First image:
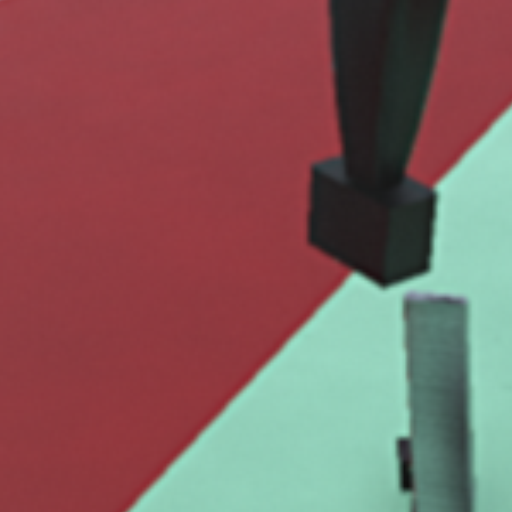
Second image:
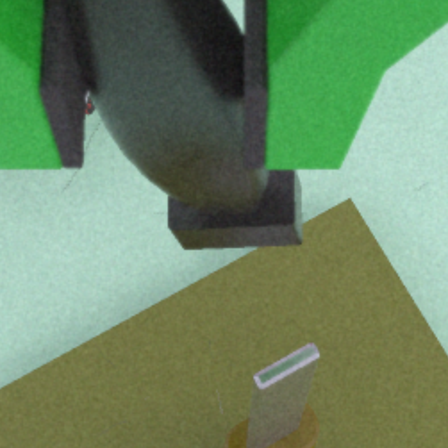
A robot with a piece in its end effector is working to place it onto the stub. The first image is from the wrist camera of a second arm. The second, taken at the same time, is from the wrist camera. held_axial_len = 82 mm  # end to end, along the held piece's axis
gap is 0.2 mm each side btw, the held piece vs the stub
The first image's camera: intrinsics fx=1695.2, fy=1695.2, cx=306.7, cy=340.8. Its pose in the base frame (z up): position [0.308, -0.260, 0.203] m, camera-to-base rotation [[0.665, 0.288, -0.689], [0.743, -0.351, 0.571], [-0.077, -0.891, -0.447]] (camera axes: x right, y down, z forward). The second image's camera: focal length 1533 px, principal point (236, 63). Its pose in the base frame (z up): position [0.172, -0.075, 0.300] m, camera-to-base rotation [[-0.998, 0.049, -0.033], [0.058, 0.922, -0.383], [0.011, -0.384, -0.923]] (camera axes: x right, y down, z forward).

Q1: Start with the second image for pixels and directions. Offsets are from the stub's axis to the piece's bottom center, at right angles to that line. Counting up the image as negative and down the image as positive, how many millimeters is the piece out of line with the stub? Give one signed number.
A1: -15.9 mm

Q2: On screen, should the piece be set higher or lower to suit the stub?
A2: lower

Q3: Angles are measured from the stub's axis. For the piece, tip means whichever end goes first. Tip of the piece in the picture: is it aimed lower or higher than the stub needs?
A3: higher

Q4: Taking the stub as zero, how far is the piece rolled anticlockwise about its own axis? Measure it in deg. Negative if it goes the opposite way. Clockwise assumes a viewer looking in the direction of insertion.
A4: -29

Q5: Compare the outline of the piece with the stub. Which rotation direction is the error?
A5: Clockwise

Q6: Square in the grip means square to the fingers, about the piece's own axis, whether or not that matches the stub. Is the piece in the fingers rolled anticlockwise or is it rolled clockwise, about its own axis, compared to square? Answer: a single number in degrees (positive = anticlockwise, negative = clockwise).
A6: 1

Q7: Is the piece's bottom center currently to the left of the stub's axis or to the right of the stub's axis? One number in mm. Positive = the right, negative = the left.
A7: -5.9
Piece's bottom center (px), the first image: (367, 258)
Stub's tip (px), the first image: (435, 294)
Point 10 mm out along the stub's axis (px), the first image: (431, 226)
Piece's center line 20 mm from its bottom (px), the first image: (379, 108)
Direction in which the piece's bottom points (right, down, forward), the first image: [-0.05, 0.86, 0.51]
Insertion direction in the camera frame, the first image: [0.08, 0.89, 0.45]
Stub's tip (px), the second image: (286, 364)
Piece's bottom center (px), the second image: (241, 215)
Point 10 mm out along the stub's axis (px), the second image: (290, 348)
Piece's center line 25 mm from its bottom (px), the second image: (214, 161)
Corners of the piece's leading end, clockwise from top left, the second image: (181, 186), (301, 181), (303, 245), (182, 250)
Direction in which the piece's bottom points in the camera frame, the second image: [0.12, 0.33, 0.94]
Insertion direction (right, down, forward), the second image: [-0.01, 0.38, 0.92]
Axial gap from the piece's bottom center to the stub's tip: 12.4 mm
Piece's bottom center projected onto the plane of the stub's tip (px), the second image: (240, 243)
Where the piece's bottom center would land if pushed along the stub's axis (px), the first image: (373, 347)

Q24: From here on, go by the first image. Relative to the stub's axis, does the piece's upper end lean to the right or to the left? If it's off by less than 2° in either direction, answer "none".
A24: Right

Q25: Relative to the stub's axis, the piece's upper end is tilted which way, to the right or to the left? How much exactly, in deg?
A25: 7° right

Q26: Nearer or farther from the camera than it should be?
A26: nearer

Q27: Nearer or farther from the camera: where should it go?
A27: farther
